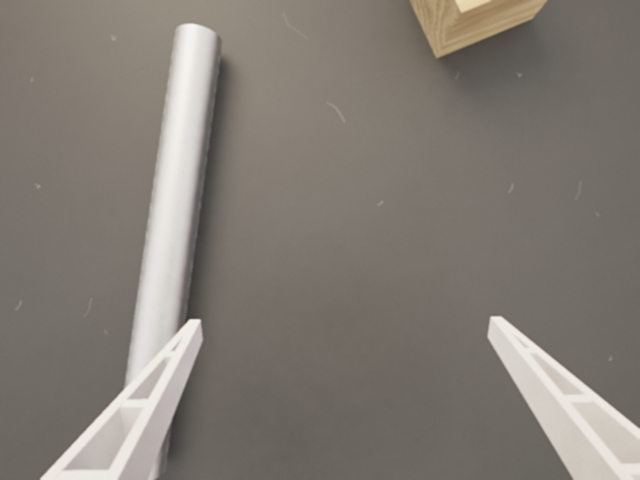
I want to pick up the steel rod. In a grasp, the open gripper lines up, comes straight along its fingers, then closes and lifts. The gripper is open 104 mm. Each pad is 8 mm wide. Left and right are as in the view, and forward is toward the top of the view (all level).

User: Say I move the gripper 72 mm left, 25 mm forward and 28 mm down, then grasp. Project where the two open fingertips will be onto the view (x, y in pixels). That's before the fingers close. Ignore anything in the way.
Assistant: (50, 261) and (294, 259)

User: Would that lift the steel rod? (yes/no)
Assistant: yes
